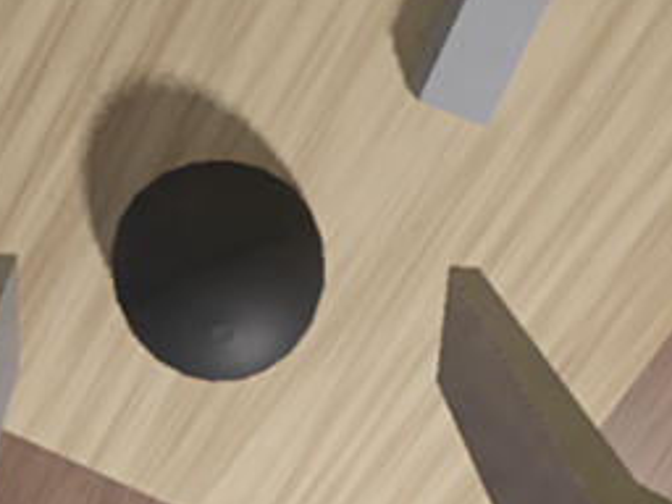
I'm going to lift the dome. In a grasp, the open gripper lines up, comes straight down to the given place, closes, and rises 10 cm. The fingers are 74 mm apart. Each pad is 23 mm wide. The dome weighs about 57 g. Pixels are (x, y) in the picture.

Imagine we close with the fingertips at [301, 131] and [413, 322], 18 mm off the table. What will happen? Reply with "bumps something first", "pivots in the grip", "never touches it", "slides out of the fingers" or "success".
never touches it
